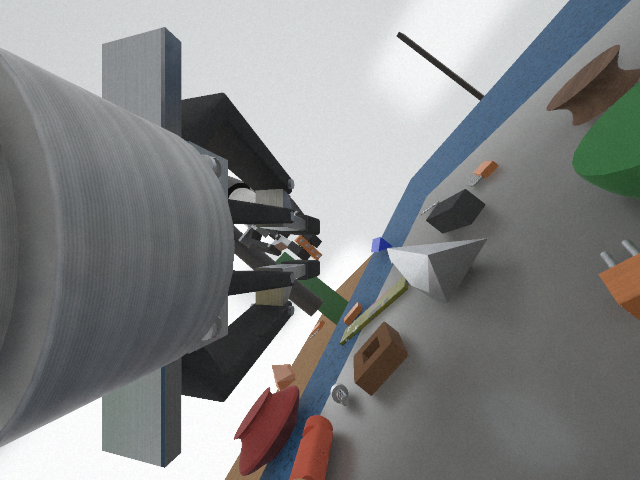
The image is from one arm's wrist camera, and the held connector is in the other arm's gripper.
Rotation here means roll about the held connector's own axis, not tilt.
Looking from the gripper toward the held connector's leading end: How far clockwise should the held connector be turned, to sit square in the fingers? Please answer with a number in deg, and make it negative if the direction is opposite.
4
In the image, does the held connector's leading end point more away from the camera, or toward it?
toward
